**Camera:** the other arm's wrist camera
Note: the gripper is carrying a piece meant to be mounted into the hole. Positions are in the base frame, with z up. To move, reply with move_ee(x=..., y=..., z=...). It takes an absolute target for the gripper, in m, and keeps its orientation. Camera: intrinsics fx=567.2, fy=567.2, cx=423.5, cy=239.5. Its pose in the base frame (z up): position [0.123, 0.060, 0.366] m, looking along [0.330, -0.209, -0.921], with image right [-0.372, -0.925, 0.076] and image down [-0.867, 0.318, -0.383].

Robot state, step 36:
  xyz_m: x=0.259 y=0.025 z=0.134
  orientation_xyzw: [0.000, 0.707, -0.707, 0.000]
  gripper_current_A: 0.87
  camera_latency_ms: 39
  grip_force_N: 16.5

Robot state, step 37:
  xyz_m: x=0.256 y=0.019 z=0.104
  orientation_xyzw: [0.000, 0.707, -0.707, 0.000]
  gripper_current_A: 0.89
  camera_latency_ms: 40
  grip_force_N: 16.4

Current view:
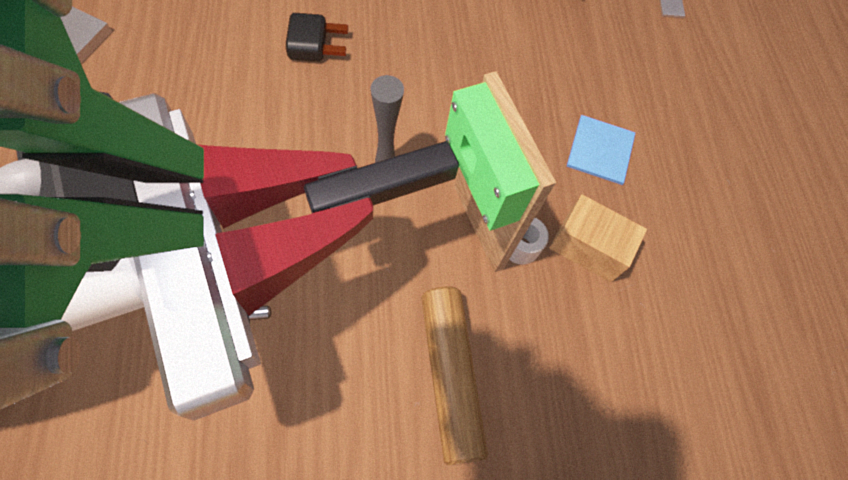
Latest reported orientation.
[0.000, 0.707, -0.707, 0.000]

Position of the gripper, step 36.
x=0.259 y=0.025 z=0.134

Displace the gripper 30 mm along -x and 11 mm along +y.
move_ee(x=0.226, y=0.030, z=0.104)
